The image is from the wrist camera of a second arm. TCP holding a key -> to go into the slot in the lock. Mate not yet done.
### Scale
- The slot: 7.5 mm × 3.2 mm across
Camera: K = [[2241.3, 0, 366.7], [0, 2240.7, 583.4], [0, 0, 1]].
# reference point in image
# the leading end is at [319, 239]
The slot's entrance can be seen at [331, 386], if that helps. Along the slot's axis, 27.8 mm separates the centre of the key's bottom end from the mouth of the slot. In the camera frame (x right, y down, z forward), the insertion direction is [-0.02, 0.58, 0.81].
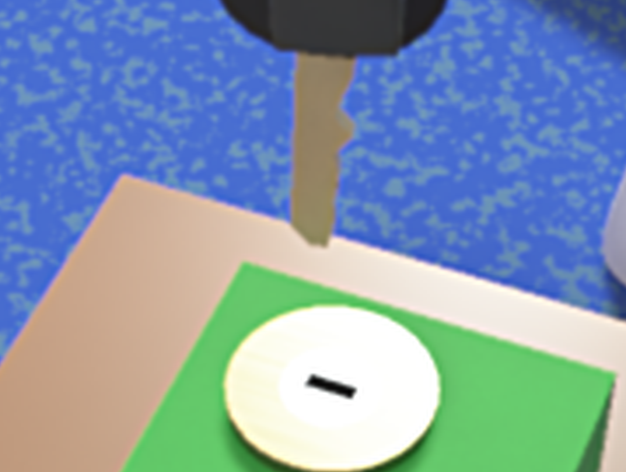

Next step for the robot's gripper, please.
Tilt the key's top 4.9° to the near side, pivoting on its leading end. Roll it 16.2° clockwise, as seen from its top. Shift the key 2 mm right. Then slide it straight in.
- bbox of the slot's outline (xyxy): [300, 370, 362, 403]
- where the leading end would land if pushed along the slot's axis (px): [319, 387]
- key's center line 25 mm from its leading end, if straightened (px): [320, 83]
